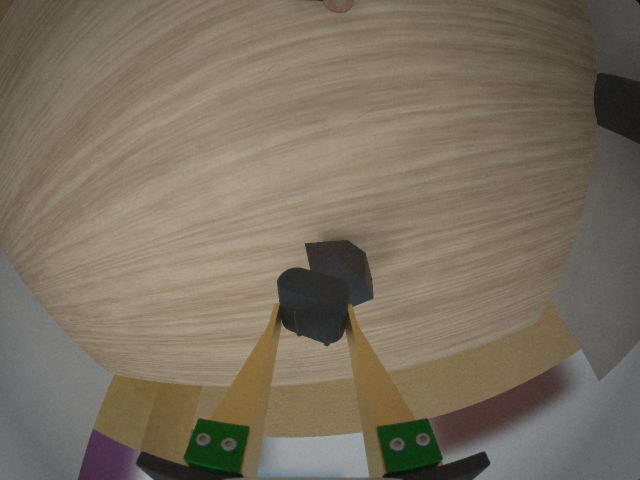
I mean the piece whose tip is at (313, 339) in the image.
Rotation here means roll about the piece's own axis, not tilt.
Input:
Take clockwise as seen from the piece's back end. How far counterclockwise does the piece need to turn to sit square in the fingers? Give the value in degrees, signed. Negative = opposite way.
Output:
24
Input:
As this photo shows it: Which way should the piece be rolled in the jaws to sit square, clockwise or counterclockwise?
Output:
Counterclockwise
